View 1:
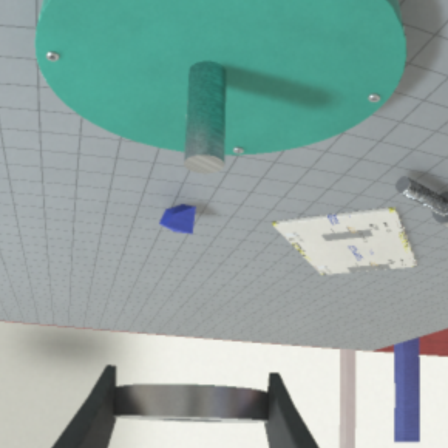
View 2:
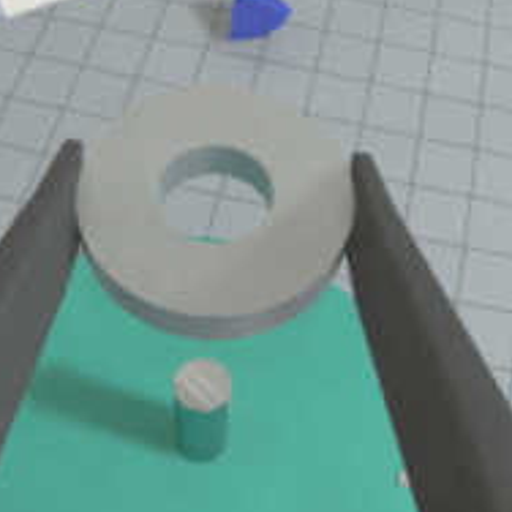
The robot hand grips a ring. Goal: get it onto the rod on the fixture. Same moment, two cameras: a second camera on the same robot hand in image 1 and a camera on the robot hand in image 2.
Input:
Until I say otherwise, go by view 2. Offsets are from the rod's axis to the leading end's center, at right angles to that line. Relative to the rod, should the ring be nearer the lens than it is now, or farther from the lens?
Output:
Farther
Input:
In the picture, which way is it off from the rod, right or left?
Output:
right
